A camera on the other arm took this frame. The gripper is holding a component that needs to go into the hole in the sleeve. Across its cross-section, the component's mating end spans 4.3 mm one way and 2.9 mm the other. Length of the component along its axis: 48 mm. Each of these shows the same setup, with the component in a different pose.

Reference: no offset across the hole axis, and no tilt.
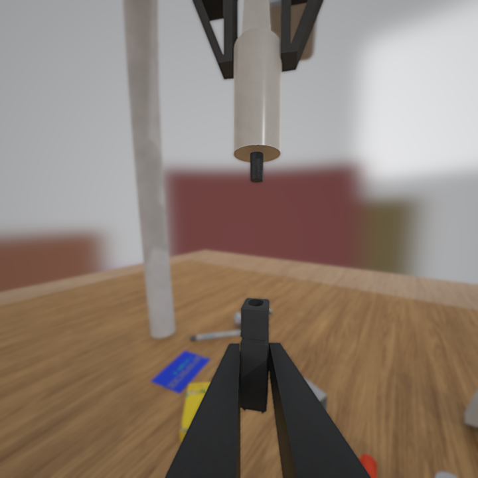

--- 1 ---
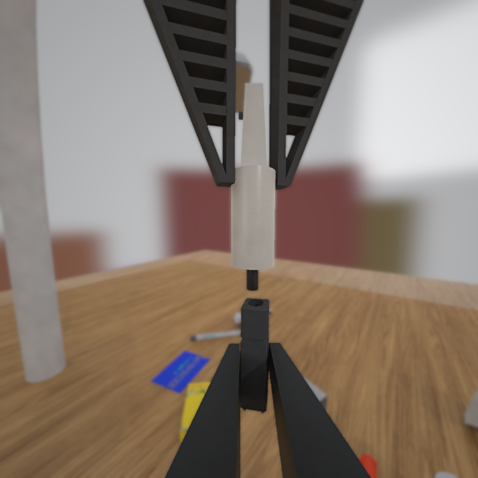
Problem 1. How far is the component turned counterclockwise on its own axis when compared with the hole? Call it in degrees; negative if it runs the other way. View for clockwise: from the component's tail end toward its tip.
+10.2
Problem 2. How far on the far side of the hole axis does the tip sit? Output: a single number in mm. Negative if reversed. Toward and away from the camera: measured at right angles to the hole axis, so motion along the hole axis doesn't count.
+3
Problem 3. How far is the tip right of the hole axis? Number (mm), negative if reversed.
-1
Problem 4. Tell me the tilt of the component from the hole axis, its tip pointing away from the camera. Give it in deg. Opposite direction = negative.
0.0
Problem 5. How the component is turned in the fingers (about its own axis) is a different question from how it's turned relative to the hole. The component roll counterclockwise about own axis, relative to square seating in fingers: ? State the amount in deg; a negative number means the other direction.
-15.3
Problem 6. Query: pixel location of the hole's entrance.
[255, 302]

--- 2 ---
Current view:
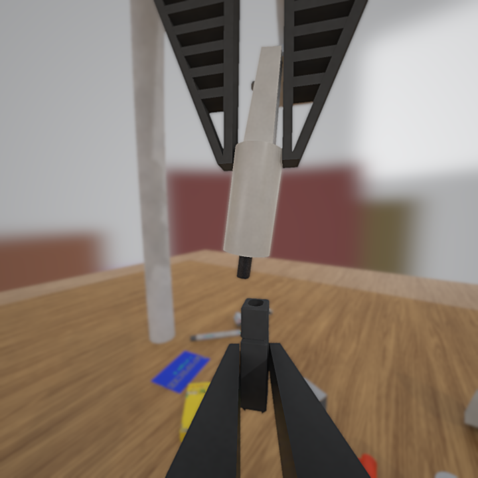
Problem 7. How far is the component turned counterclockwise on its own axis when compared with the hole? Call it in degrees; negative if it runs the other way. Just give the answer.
-2.3
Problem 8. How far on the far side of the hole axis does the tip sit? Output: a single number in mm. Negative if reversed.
0
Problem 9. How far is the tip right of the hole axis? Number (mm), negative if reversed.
-3
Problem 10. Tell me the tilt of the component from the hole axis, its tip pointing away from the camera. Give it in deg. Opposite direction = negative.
+3.0
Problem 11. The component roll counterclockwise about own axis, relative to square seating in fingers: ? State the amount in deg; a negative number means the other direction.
-1.6
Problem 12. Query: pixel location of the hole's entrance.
[255, 302]

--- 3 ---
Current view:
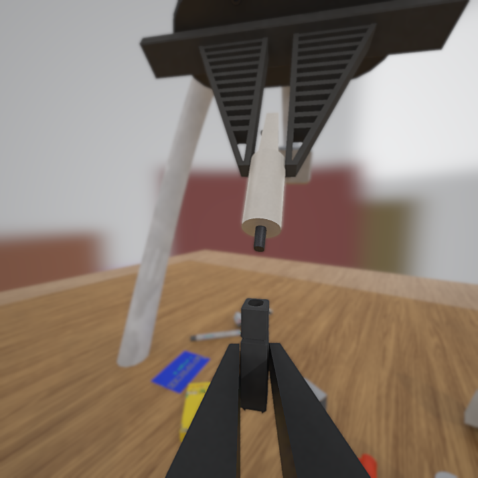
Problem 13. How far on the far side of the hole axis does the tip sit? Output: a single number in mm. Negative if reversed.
+5
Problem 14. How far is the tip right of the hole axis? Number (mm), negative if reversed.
+1
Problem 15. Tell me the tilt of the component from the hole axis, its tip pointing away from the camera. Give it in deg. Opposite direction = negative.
-25.9
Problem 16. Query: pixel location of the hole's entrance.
[255, 302]

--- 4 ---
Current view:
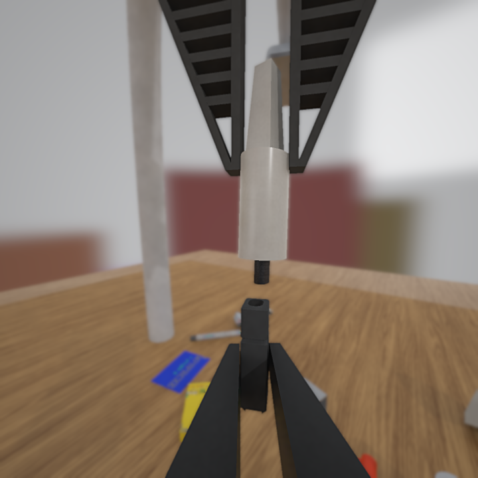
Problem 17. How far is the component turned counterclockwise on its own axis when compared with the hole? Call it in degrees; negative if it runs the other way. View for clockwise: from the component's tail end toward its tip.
-24.0
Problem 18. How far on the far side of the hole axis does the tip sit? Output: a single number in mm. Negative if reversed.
-1
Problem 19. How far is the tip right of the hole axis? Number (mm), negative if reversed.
+1
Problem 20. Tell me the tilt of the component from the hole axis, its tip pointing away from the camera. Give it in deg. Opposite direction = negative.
-1.2
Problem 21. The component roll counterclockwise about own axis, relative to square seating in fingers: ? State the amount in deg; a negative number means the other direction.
-24.0
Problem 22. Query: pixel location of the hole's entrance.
[255, 302]
